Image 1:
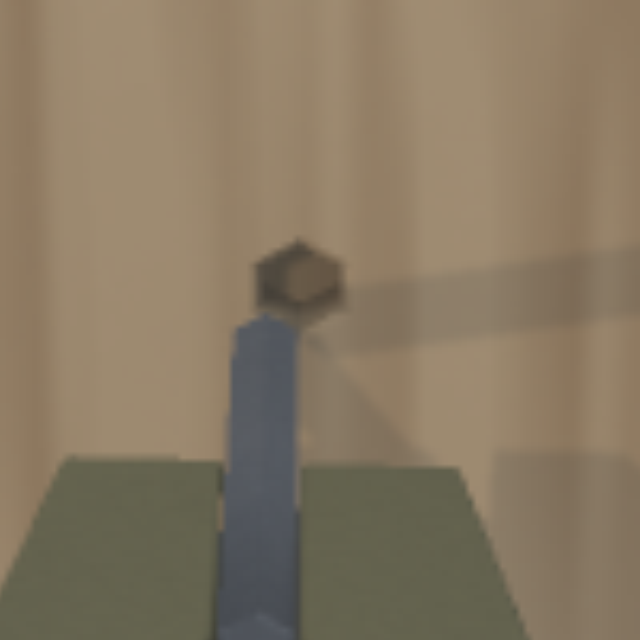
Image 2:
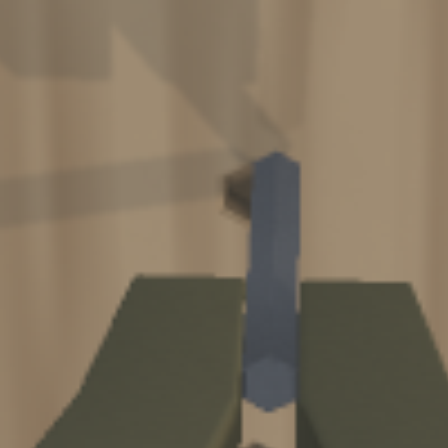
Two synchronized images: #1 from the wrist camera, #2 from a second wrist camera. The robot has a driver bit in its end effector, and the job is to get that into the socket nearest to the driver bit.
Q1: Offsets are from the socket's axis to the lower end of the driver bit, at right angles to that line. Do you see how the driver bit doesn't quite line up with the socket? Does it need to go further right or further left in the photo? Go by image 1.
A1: It needs to go further right.
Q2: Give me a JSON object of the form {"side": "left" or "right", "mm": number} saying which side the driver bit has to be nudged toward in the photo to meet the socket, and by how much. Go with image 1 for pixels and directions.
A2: {"side": "right", "mm": 1.7}
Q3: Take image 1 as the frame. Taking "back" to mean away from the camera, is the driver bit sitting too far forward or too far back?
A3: too far back
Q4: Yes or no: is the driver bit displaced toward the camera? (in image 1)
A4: No
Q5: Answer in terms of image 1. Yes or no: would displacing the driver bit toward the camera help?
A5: Yes
